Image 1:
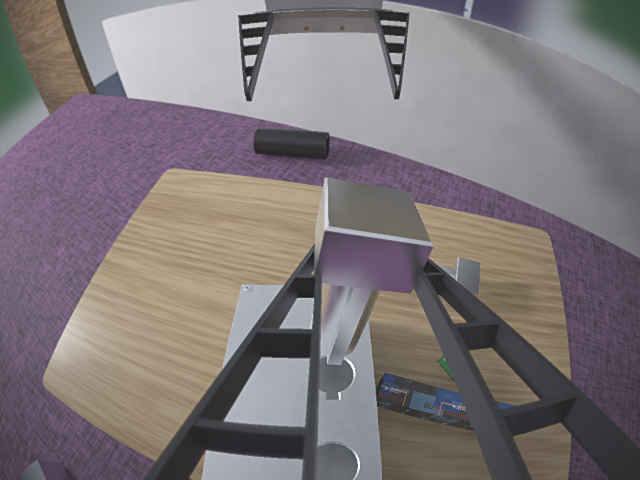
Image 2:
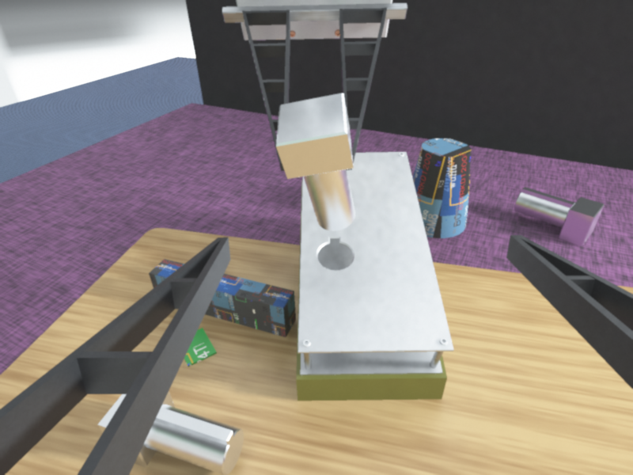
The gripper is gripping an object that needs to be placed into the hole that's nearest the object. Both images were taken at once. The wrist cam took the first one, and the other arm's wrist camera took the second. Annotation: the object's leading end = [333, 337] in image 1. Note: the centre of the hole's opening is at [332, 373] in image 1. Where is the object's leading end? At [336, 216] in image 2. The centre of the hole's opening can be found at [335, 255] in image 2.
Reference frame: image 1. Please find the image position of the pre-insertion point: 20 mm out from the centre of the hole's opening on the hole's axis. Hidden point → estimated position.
[332, 357]
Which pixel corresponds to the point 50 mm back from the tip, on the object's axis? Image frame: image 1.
[356, 267]
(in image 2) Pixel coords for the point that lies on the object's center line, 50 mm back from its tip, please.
[321, 160]
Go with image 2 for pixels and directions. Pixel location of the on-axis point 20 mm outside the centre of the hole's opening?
[335, 237]
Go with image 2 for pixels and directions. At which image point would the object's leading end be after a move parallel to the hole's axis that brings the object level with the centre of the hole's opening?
[335, 255]
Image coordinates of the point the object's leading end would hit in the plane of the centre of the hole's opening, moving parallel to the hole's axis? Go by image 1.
[332, 373]
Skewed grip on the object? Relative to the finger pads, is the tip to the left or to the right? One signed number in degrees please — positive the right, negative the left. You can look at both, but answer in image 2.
11
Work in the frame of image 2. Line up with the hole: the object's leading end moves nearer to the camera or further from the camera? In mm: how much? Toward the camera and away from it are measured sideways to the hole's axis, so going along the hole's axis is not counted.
0 mm
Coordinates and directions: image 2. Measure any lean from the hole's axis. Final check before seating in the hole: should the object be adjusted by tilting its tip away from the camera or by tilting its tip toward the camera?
It should be adjusted by tilting its tip 2° toward the camera.
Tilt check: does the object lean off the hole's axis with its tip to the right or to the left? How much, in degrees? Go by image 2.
Right, 11°
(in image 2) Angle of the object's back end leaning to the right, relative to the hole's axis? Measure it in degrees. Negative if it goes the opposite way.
-11
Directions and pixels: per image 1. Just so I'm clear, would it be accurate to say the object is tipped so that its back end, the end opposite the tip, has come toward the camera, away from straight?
No
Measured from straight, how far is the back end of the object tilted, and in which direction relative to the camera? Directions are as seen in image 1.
2°, away from the camera
